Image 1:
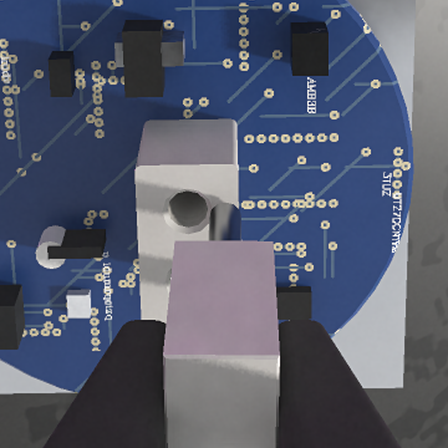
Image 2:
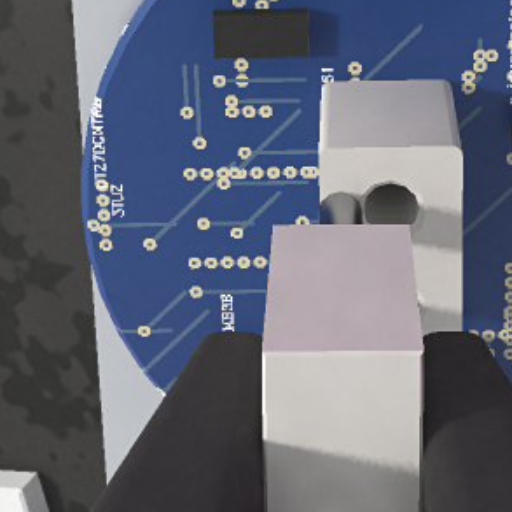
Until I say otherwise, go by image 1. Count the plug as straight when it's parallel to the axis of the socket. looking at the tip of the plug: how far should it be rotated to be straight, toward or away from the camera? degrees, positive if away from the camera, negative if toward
+4°
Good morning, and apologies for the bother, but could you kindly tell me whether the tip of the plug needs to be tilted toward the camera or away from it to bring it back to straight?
Away
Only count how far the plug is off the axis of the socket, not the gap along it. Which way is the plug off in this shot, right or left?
It's off to the right.
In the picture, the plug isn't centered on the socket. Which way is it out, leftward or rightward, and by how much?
Rightward, 5.6 mm
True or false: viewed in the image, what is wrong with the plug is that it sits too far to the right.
True
